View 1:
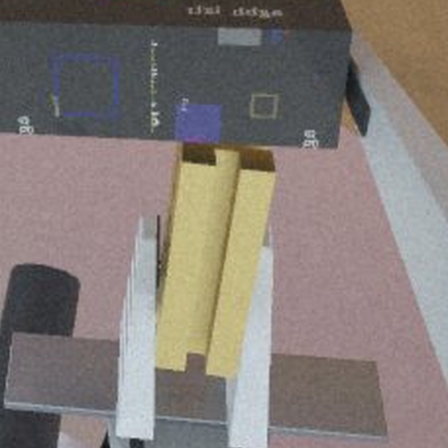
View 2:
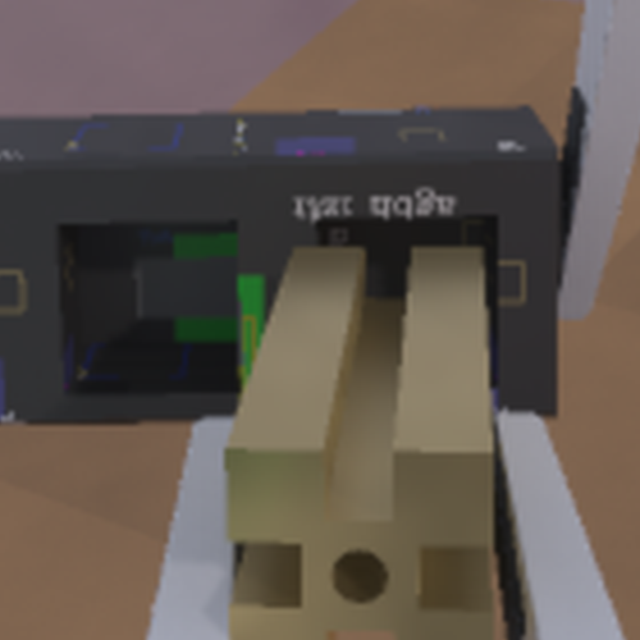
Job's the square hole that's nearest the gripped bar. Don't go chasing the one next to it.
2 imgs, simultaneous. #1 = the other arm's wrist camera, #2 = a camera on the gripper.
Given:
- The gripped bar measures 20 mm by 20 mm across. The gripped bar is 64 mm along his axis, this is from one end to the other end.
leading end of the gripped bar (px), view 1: (225, 137)
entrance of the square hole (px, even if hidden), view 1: (241, 95)
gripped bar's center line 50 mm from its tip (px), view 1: (200, 298)
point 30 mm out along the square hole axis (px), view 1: (234, 200)
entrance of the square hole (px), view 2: (408, 304)
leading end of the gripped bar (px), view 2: (388, 337)
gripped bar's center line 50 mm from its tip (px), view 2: (368, 507)
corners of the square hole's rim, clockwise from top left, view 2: (316, 218), (498, 215), (498, 388), (319, 391)
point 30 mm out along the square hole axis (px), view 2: (425, 389)
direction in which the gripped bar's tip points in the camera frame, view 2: [0.11, -0.20, 0.97]
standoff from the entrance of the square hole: 12 mm
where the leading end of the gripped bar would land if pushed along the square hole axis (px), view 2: (383, 306)
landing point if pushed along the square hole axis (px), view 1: (228, 94)
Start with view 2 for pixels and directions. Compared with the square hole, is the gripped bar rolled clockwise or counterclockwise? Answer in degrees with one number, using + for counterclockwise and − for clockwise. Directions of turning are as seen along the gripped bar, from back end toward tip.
0
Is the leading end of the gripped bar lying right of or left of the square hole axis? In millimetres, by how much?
left, 3 mm
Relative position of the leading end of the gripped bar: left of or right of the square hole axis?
left
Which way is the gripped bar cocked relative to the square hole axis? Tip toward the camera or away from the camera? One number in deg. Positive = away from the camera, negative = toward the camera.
+2
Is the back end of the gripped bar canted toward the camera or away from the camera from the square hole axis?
toward
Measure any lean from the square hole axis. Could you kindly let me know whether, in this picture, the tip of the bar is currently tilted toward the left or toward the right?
The tip is tilted toward the right.
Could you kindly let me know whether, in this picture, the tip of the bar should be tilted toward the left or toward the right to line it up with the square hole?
The tip should be tilted toward the left.
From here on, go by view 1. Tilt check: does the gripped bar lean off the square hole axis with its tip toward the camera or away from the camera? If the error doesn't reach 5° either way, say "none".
none
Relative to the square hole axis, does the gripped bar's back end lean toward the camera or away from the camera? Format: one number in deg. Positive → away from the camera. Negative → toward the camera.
-1
